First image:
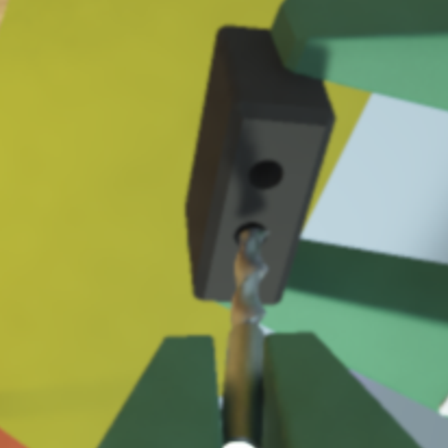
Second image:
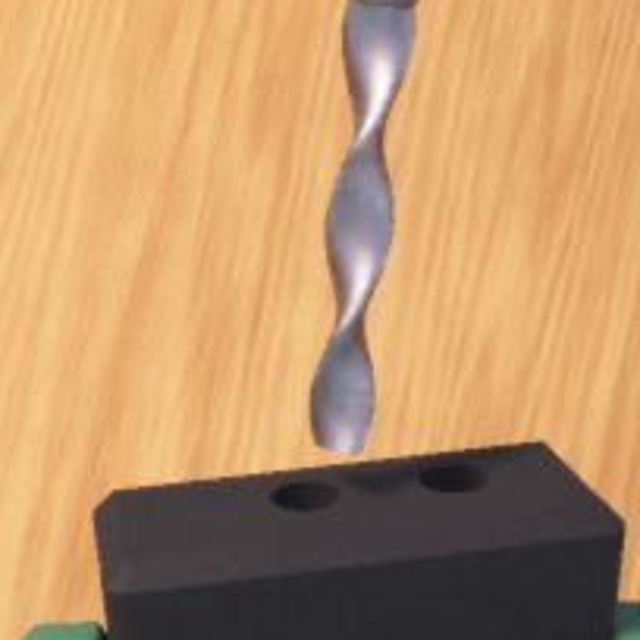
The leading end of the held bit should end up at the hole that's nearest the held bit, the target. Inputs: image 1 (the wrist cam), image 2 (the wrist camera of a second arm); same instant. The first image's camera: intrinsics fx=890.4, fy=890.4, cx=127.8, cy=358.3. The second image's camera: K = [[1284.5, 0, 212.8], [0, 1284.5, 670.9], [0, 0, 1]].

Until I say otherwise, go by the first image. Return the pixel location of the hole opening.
(250, 235)

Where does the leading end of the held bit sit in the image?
(253, 234)

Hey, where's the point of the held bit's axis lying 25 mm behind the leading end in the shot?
(248, 311)

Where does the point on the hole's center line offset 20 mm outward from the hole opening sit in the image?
(264, 311)

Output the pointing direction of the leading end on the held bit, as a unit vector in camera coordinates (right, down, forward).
[0.14, -0.56, 0.81]

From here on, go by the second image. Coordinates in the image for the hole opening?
(305, 495)

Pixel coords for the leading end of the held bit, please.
(337, 448)

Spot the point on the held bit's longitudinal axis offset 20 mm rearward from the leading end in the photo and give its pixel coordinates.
(363, 184)

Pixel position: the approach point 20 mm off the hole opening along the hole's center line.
(298, 246)

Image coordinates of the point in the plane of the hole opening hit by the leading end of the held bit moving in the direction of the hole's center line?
(337, 489)

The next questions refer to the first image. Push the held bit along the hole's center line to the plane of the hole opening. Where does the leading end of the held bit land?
(251, 222)

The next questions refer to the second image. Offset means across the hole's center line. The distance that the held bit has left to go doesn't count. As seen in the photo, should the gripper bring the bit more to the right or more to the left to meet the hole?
It should bring it more to the left.

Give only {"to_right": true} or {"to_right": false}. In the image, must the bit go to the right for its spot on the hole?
{"to_right": false}

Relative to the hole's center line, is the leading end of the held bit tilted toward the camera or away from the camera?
toward

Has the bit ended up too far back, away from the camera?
Yes

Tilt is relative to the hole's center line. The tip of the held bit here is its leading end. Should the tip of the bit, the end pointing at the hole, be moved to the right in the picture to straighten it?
Yes

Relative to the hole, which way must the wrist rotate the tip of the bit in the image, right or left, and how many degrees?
Right, 6.5 degrees

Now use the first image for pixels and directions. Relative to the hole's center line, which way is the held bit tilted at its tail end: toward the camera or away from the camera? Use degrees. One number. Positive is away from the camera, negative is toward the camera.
-11.7

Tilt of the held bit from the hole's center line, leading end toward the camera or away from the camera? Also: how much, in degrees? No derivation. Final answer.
11.7° away

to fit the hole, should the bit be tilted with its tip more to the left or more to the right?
left
